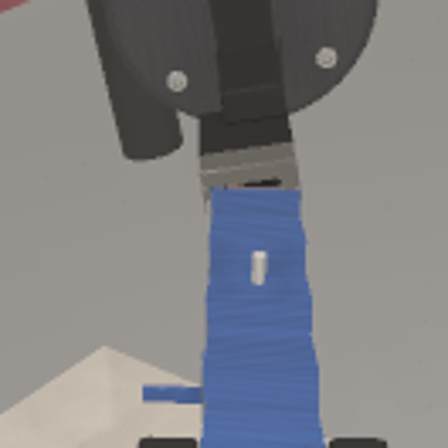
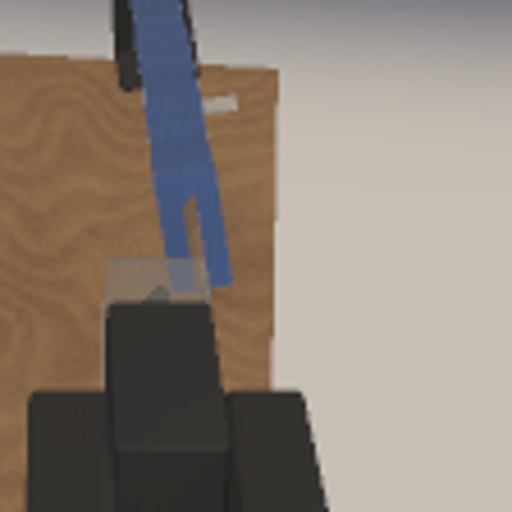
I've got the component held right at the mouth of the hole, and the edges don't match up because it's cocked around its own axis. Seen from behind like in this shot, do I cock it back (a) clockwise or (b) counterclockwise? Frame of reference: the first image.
b
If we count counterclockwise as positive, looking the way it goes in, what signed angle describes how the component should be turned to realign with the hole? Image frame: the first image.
9.9°
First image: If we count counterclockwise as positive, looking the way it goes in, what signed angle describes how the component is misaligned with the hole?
-9.9°
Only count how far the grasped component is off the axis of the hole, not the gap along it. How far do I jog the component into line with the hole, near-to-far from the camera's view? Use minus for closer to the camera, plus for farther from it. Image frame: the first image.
+4.8 mm
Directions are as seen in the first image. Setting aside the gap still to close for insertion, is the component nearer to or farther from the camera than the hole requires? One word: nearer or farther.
nearer
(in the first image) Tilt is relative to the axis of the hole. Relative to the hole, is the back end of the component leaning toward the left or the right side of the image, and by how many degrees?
Toward the left side, 2.2 degrees
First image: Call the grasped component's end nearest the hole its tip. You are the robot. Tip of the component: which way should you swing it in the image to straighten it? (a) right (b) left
b
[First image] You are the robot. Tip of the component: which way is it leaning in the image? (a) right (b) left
a
